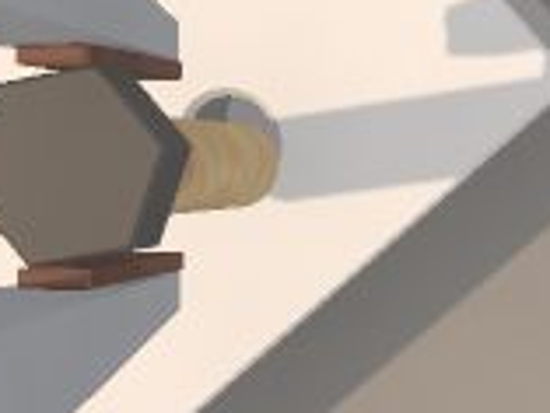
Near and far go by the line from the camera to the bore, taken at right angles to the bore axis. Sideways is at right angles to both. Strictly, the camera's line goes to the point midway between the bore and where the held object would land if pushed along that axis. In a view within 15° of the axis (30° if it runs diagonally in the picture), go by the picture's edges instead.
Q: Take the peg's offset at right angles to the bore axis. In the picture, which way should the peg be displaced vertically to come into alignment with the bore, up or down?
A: Up
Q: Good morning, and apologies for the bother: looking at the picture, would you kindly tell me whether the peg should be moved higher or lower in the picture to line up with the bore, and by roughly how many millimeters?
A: Higher, by 3.4 mm
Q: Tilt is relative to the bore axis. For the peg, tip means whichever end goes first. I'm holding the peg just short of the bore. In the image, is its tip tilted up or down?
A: Down
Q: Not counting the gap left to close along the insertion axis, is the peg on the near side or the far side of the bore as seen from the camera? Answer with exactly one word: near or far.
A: near
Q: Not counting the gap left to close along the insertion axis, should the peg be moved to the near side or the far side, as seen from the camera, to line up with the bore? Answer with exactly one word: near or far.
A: far
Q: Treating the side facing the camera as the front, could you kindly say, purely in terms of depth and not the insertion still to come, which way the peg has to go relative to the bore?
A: Toward the back
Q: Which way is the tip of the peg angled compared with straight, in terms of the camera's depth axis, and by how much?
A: Away from the camera, 7°
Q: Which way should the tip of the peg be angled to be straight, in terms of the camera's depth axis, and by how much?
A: Toward the camera, 7°
